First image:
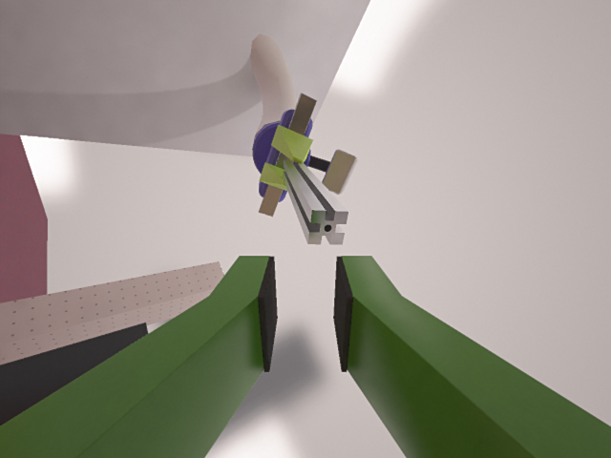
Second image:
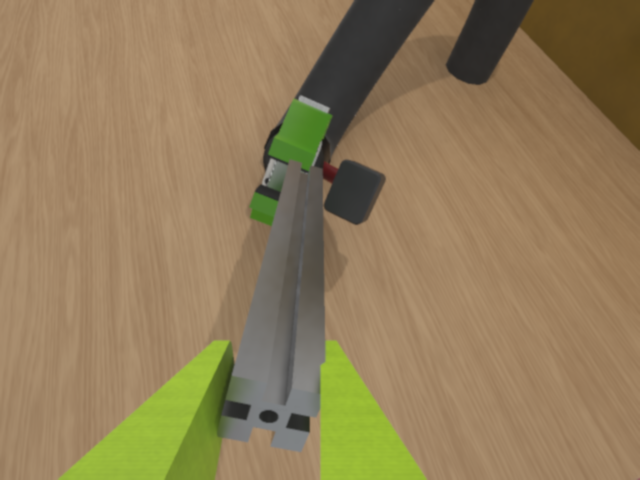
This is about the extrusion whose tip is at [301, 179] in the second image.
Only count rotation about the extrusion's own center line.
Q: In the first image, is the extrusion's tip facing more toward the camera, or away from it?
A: toward

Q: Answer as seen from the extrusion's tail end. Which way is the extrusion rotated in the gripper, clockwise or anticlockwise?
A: clockwise
